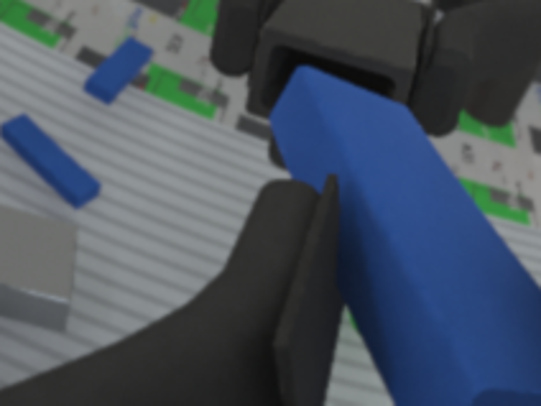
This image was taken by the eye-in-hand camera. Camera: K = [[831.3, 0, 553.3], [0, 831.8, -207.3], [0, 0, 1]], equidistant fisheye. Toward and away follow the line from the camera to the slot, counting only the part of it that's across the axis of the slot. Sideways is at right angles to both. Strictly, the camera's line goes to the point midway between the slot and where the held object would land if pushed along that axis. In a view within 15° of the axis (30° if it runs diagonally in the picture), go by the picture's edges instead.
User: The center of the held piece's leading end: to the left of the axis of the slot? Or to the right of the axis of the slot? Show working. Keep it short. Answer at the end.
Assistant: Tip at (339, 116), slot at (326, 93)
Gap along the axis ≈ 9.6 mm
Pushed straight in, it lands at (348, 91)
Its miss has a component of 19.8 px to the right
Scale that way ≈ 6.56 px/mm
Offset = 19.8 / 6.56 = 3.0 mm
Final answer: right

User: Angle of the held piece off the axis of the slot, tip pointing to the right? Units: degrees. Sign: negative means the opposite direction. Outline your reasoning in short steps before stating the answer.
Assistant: Tip at (339, 116)
50 mm back along its center line: (487, 362)
If it were straight, that would be at (265, 334)
The difference has a component of 224.1 px to the right
At about 10.96 px/mm, that's 224.1 / 10.96 = 20.4 mm
Its rear end leans asin(20.4 / 50) = 24° that way, so its tip points to the left
Final answer: -24

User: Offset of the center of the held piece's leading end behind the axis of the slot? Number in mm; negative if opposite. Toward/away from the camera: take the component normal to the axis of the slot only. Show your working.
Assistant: Tip at (339, 116), slot at (326, 93)
Gap along the axis ≈ 9.6 mm
Pushed straight in, it lands at (348, 91)
Its miss has a component of 10.1 px toward the viewer
Scale that way ≈ 5.81 px/mm
Offset = 10.1 / 5.81 = 1.7 mm
Final answer: -1.7

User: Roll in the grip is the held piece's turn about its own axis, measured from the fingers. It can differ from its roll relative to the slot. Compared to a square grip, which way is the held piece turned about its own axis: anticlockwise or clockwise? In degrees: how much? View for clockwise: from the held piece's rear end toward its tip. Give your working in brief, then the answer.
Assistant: Across its tip, its midline runs from (323, 144) to (357, 86)
Square in the fingers, that would run from (342, 146) to (337, 84)
So it's rolled about 33° clockwise
Final answer: clockwise, 33°

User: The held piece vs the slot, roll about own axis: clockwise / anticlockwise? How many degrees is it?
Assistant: clockwise, 16°

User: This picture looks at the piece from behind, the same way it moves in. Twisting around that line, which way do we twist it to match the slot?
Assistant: Counterclockwise.

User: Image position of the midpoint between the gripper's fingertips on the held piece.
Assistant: (459, 240)

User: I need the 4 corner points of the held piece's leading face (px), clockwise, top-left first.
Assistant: (300, 62), (411, 108), (377, 163), (265, 123)
